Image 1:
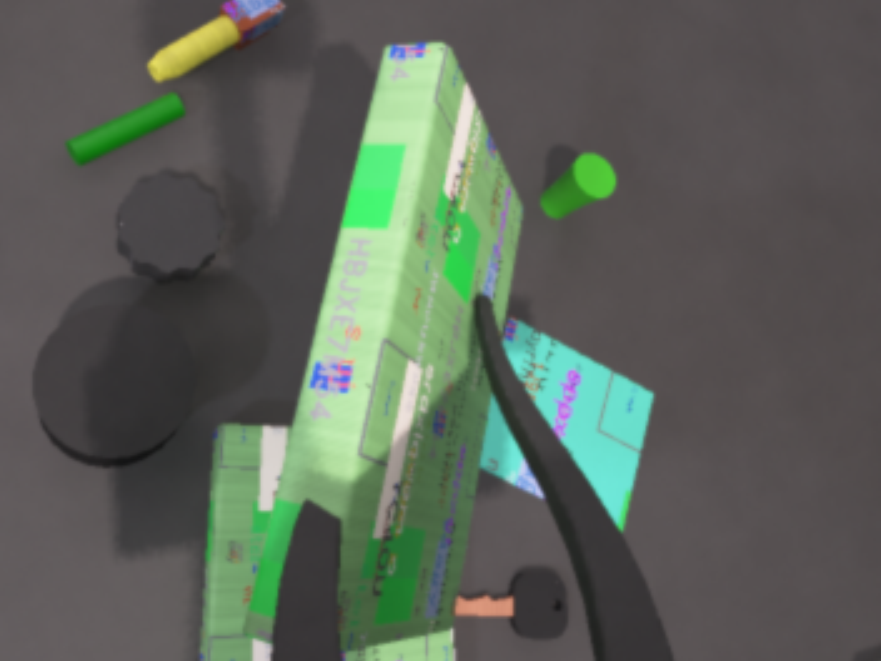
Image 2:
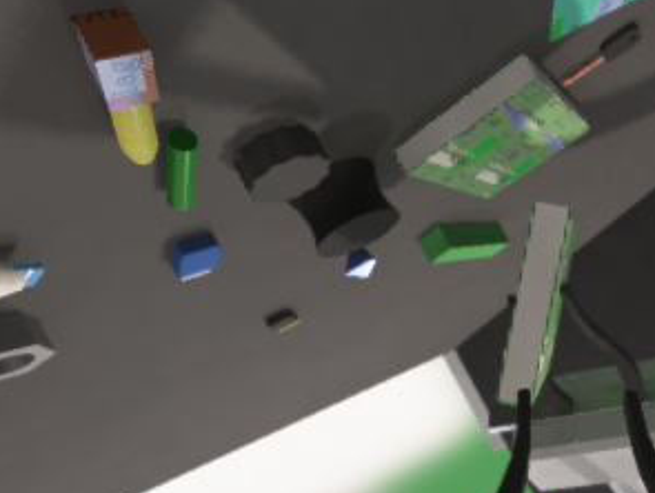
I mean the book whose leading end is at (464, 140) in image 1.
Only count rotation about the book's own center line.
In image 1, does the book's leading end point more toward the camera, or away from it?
away
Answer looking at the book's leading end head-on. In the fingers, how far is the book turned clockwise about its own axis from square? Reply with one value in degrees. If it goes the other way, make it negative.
24
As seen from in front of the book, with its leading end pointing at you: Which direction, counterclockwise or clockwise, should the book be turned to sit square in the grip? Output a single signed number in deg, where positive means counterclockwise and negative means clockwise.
24
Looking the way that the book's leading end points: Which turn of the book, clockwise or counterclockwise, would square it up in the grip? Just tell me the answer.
clockwise
